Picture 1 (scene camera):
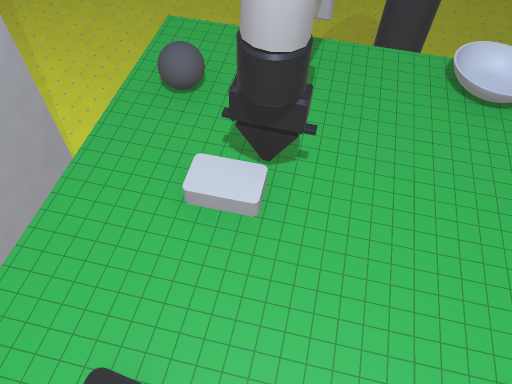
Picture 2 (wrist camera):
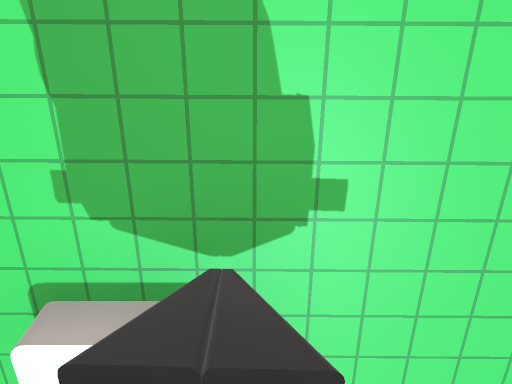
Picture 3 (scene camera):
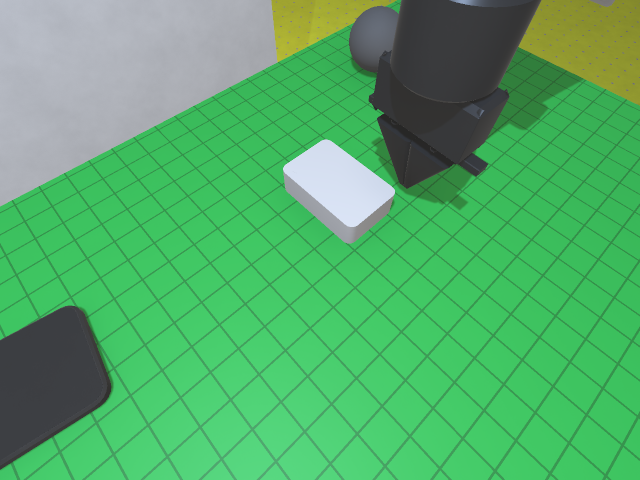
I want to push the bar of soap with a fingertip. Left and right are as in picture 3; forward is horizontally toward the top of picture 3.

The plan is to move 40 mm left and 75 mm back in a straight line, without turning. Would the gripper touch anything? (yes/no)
yes
